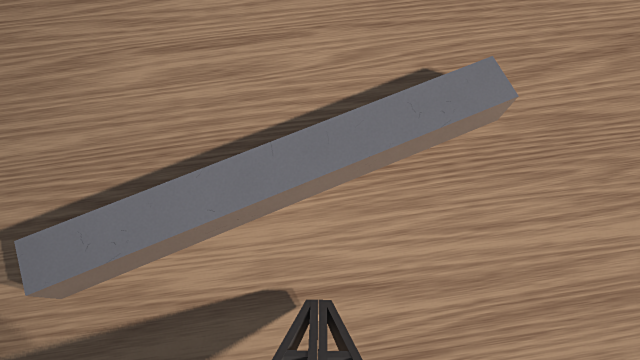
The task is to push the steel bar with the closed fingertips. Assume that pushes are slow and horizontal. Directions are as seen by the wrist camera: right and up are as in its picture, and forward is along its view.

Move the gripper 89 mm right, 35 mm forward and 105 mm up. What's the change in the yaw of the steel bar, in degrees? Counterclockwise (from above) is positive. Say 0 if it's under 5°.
8

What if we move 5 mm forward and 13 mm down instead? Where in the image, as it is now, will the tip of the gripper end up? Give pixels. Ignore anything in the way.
(318, 340)
